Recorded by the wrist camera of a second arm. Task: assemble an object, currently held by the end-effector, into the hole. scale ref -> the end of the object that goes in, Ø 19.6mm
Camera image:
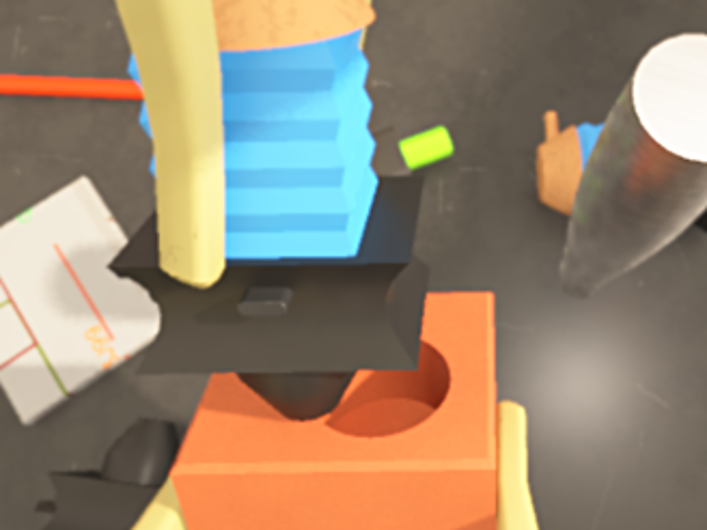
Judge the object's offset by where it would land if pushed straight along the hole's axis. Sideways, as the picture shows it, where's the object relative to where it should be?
Too far left
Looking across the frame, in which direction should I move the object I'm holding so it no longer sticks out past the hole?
To the right.
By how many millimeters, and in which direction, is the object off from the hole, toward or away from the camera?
1.5 mm toward the camera
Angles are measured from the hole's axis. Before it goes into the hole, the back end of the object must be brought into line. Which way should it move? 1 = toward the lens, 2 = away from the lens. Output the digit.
1
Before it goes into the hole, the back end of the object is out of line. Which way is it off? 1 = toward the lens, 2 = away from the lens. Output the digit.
2
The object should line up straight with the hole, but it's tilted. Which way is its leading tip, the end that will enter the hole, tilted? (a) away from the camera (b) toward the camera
b
